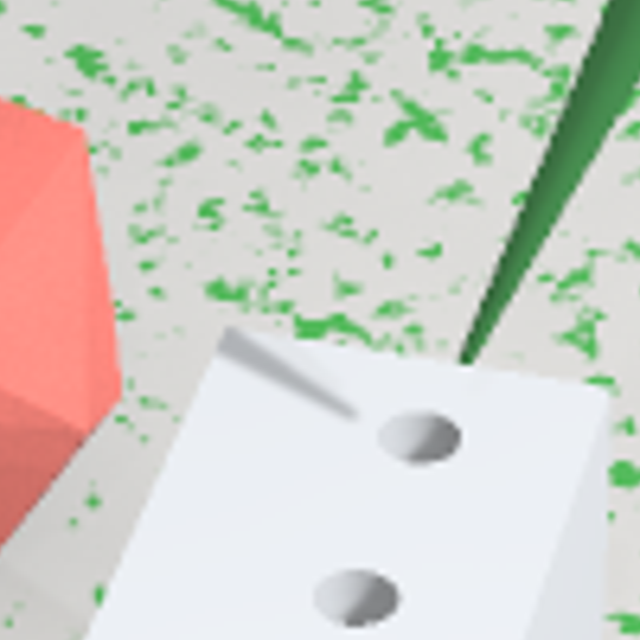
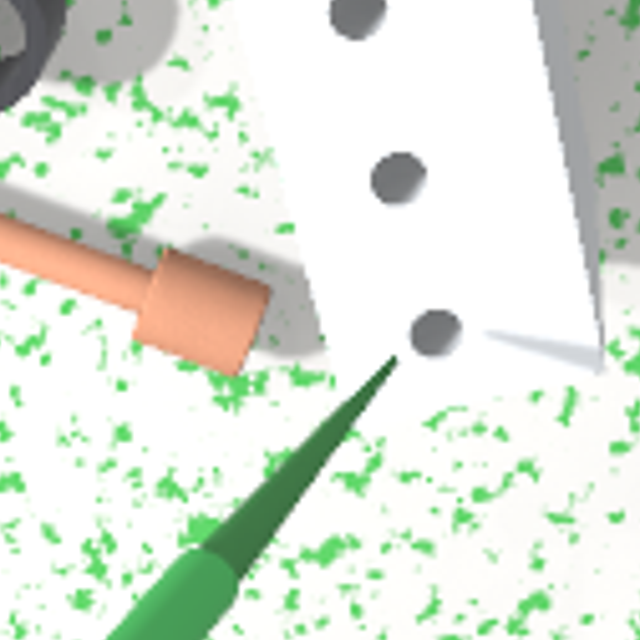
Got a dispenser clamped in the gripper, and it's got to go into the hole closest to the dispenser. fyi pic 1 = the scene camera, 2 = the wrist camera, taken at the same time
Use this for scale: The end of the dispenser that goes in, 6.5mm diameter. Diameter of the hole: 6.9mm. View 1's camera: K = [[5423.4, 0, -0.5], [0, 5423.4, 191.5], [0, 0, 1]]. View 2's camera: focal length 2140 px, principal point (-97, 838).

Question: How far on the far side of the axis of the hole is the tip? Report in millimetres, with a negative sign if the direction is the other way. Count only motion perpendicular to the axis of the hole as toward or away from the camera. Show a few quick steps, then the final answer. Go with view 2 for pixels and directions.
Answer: View 2: tip at (394, 360), hole at (436, 334)
View 1: tip at (466, 359), hole at (419, 437)
Let g be the gap along the axis, d the offset away from view 2's camera, and s the offset to the right in view 2
s ≈ -4.9 mm
In view 2 it looks 3.4 mm out along the axis: 0.41 g + 0.91 d + 0.02 s = 3.4
In view 1 it looks 6.3 mm out along the axis: 0.79 g + 0.53 d + 0.32 s = 6.3
Solving: g = 10.6 mm, d = -0.9 mm
So: -0.9

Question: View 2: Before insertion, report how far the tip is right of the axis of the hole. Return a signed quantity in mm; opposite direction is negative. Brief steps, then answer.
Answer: Tip at (394, 360), hole at (436, 334)
Gap along the axis ≈ 10.7 mm
Pushed straight in, it lands at (398, 324)
Its miss has a component of 38.9 px left
Scale that way ≈ 7.95 px/mm
Offset = 38.9 / 7.95 = 4.9 mm
So: -4.9

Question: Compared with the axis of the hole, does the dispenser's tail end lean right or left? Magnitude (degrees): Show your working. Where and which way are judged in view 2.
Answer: Tip at (394, 360)
50 mm back along its center line: (215, 568)
If it were straight, that would be at (369, 560)
The difference has a component of 154.3 px left
At about 9.29 px/mm, that's 154.3 / 9.29 = 16.6 mm
Its tail end leans asin(16.6 / 50) = 19° that way, so its tip points right
So: left, 19 degrees

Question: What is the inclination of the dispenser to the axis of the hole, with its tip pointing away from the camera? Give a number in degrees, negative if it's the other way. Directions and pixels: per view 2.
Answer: -5
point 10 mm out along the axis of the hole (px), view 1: (420, 340)
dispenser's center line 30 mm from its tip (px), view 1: (600, 93)
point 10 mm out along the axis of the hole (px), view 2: (433, 367)
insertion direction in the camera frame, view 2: [0.23, -0.60, 0.77]
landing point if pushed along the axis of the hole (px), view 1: (464, 464)

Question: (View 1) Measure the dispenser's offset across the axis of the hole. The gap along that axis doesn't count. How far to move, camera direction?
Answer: 3.4 mm away from the camera.

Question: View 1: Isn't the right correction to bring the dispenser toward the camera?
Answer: No
